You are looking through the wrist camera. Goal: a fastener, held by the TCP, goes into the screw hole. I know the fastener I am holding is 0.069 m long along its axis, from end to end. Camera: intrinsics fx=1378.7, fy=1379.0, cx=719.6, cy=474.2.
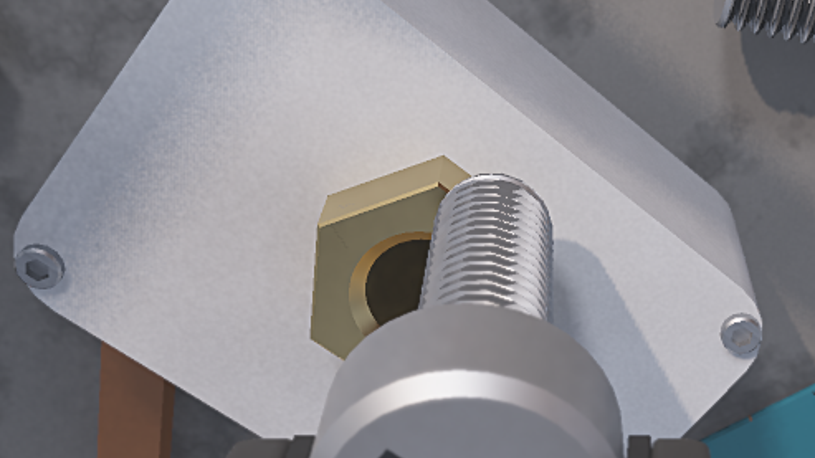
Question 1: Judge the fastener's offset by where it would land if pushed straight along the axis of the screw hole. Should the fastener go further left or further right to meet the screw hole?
left
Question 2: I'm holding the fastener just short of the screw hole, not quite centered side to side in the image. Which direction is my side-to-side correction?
Leftward.
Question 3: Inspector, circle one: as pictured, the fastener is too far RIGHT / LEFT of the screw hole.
Right
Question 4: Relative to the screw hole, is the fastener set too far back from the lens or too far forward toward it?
Too far forward toward the lens, 14 mm.
